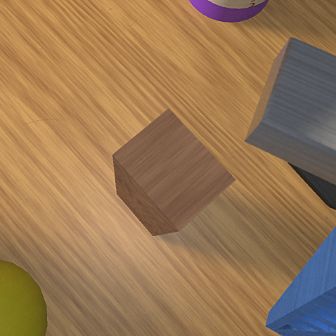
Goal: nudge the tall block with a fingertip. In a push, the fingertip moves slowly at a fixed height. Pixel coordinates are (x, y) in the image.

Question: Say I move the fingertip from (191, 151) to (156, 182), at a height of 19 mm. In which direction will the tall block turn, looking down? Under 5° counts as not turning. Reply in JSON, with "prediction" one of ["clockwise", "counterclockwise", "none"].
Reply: {"prediction": "counterclockwise"}
